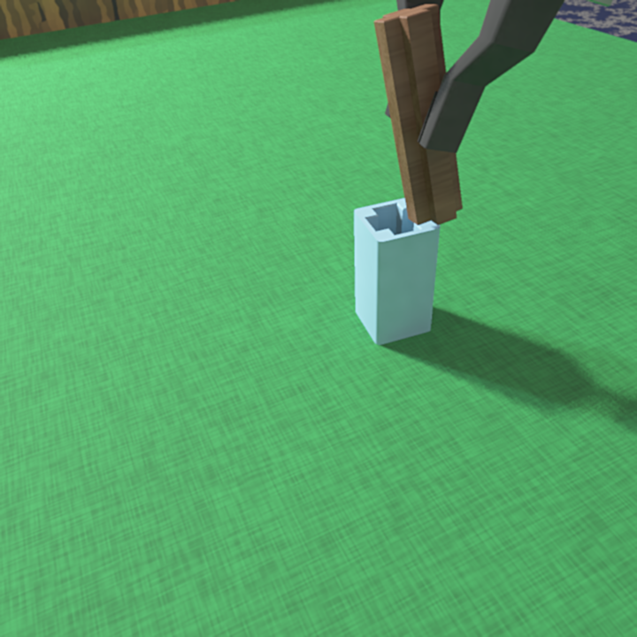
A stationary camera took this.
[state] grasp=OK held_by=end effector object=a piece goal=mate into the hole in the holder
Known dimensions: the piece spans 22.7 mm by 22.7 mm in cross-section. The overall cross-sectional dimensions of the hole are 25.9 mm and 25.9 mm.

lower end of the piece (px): [435, 214]
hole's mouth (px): [396, 218]
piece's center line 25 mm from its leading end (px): [427, 162]
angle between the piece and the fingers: 27.9 deg
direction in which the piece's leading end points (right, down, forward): [0.24, 0.82, 0.52]
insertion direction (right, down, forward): [0.05, 0.77, 0.64]
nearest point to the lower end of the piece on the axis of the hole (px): [396, 202]
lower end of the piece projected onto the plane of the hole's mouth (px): [434, 230]

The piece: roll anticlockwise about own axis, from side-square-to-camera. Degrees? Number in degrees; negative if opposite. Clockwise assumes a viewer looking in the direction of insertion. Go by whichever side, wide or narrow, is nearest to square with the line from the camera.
23.9

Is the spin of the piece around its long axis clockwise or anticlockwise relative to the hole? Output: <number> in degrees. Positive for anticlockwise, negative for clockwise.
0.1

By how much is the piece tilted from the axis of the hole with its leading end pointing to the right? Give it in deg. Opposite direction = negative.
11.8

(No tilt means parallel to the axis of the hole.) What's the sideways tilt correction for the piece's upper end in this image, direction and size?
Right, 11.8°

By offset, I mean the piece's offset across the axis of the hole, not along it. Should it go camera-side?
No.

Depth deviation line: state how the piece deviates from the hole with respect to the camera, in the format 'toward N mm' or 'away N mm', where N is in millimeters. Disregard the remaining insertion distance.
toward 10 mm

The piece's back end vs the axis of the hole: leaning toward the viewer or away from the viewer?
away
